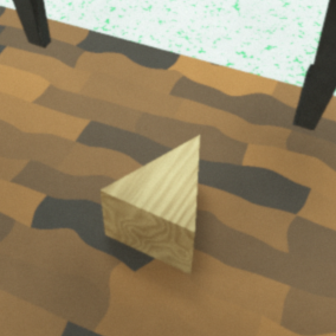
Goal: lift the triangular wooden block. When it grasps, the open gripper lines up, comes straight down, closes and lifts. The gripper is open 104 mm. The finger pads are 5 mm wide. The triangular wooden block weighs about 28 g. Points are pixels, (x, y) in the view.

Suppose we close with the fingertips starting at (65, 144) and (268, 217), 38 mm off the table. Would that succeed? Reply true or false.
false
